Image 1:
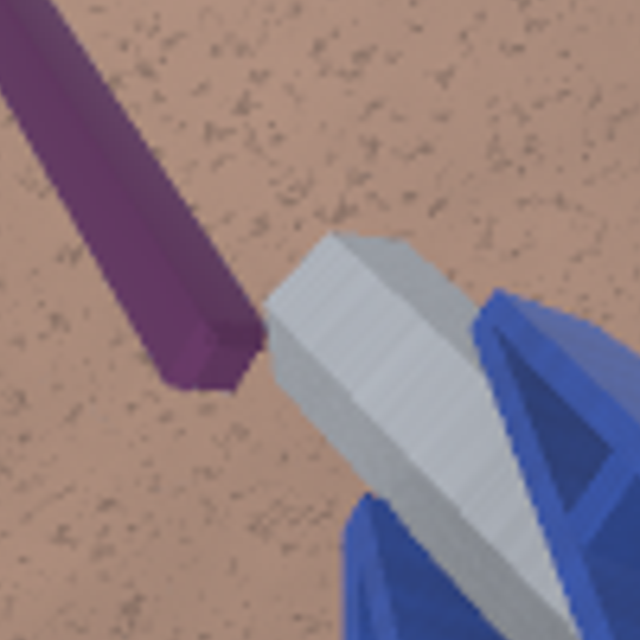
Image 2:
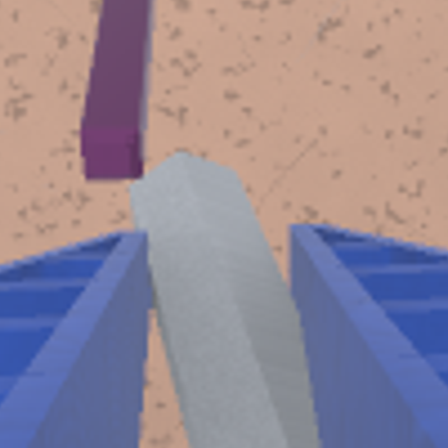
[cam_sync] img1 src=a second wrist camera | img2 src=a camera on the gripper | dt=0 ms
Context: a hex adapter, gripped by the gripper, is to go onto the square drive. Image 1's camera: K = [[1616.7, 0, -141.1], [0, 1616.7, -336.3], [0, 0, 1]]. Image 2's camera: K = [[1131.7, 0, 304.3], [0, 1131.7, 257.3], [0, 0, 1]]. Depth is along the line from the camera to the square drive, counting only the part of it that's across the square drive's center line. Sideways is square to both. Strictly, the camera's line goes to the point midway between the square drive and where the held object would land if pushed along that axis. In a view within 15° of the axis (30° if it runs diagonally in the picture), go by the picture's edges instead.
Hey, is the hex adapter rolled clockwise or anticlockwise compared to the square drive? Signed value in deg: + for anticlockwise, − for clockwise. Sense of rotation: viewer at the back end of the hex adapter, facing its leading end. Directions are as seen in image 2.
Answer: -27.8

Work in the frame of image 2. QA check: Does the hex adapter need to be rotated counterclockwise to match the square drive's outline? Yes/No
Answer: Yes

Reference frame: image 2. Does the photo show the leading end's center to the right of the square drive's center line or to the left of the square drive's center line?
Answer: right

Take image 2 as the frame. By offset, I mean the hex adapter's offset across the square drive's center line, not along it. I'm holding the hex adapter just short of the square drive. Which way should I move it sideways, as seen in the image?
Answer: Left.

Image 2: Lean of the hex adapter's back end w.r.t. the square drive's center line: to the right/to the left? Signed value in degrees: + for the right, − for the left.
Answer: 9.8

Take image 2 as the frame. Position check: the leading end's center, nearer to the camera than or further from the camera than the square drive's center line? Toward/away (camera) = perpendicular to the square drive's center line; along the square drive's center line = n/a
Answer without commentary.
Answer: further
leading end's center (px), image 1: (336, 307)
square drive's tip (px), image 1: (225, 369)
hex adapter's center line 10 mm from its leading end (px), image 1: (429, 399)
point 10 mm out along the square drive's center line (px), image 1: (297, 487)
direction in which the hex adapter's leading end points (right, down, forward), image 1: [-0.34, -0.24, 0.91]
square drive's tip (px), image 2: (111, 160)
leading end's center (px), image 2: (184, 203)
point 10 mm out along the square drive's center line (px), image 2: (105, 208)
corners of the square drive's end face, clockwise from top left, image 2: (83, 138), (134, 137), (137, 180), (88, 182)
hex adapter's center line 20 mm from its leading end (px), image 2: (220, 308)
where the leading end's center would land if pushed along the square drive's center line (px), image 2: (184, 198)
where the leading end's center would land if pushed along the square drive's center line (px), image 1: (327, 295)
